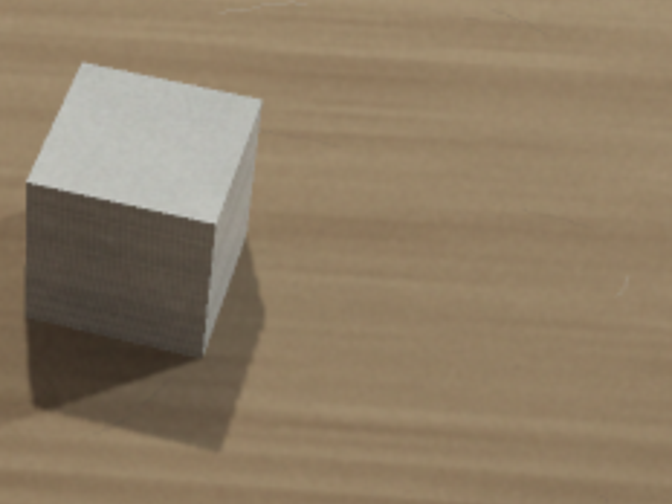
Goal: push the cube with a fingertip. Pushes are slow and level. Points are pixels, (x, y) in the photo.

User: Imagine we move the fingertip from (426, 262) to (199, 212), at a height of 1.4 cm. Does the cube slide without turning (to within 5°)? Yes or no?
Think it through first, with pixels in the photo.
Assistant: In the photo, it goes mostly left.
The center of mass is at (141, 209). Projected to the push's height, it's at (142, 202).
The push's line passes through the center of mass.
Pushing left, through the center of mass, slides it with almost no turn.
Answer: Yes
